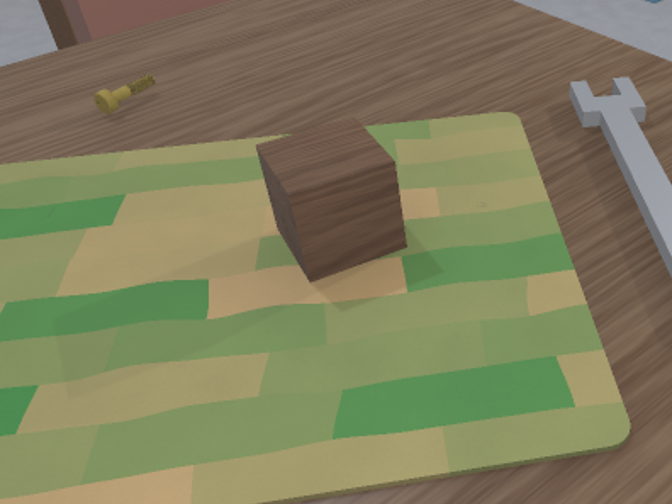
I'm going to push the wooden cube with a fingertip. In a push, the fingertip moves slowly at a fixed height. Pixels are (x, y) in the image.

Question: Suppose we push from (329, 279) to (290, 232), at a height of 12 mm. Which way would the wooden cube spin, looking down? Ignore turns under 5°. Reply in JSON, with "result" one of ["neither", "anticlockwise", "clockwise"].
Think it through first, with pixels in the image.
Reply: In the image, it goes mostly up.
The center of mass is at (332, 197). Projected to the push's height, it's at (336, 213).
The push's line passes left of the center of mass.
Pushing up, left of the center of mass, turns it clockwise.
Answer: {"result": "clockwise"}
